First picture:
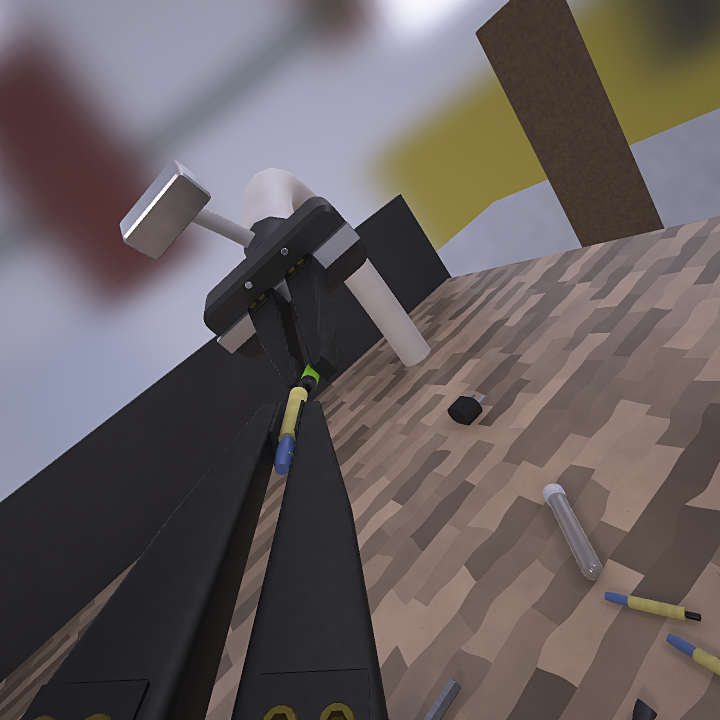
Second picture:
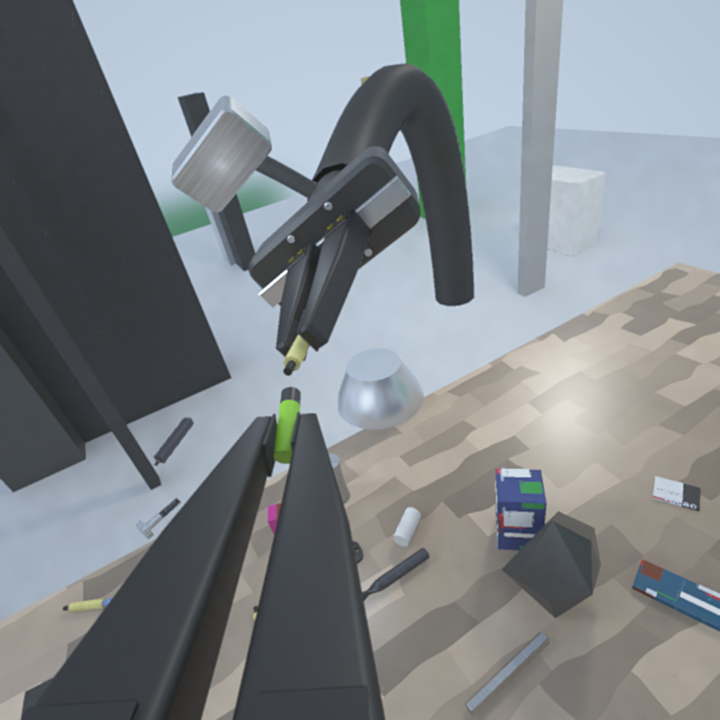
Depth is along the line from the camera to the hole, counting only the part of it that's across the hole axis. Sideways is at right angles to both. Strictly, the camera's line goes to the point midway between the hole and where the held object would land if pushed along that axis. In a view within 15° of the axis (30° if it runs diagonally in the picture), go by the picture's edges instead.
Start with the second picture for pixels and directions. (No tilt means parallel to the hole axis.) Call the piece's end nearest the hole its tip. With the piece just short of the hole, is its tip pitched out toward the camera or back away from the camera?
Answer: Out toward the camera
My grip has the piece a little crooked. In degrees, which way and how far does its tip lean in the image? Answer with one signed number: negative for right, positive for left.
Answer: 12.2°
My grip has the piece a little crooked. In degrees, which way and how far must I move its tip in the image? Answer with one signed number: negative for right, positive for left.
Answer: -12.2°
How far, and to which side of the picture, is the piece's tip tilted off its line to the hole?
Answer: 12.2° to the left
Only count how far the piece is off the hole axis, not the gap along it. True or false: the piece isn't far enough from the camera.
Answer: True
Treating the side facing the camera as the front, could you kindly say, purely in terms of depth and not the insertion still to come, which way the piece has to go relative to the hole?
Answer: Toward the back
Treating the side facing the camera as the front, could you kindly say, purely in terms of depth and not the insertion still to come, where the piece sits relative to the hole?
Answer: In front of it
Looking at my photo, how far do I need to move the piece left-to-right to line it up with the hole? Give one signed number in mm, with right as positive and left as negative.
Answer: +2.3 mm
